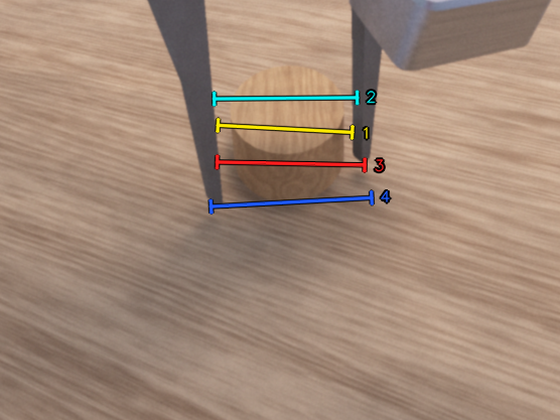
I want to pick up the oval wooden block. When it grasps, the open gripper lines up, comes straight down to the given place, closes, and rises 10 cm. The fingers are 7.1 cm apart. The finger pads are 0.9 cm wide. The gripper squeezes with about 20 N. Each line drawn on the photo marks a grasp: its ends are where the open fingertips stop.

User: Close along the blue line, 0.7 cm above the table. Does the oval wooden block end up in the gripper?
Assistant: No.
